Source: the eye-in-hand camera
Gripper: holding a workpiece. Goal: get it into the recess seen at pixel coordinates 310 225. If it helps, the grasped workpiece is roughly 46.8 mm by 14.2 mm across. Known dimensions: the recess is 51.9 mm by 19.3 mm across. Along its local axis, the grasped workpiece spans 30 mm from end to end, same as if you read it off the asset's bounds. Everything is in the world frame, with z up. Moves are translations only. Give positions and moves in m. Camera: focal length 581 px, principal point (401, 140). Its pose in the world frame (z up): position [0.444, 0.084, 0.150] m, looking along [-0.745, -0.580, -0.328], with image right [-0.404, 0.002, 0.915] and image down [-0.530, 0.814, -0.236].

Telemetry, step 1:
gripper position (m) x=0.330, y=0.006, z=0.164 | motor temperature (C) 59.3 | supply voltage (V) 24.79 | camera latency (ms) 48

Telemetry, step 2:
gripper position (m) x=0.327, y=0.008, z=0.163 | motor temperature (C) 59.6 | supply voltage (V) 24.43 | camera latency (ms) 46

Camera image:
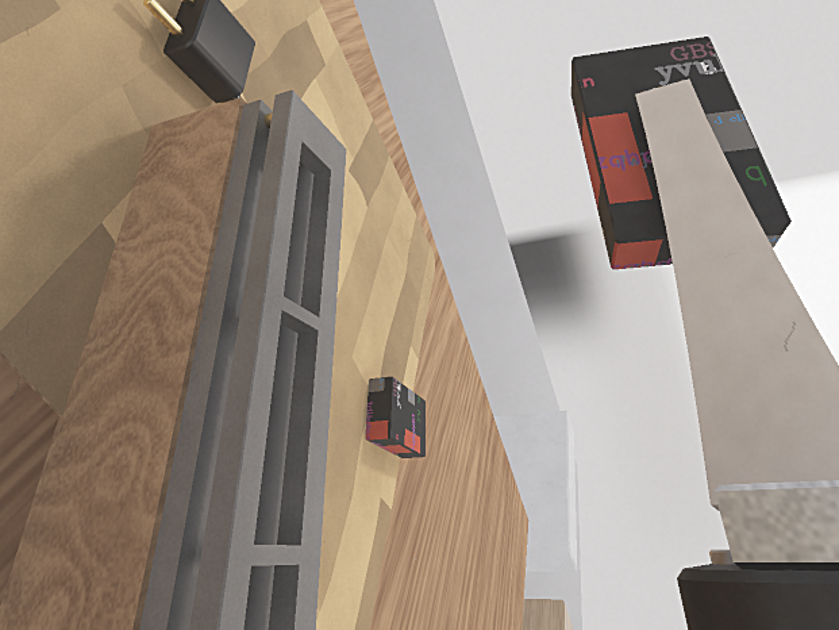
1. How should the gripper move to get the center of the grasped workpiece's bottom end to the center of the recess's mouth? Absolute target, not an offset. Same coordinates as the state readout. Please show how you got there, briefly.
Now at x=0.327, y=0.008, z=0.163
Move by x=-0.023, y=-0.012, z=-0.087
x: 0.327 - 0.023 = 0.304
y: 0.008 - 0.012 = -0.004
z: 0.163 - 0.087 = 0.076
Answer: x=0.304, y=-0.004, z=0.076
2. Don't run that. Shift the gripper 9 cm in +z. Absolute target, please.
x=0.327, y=0.008, z=0.253
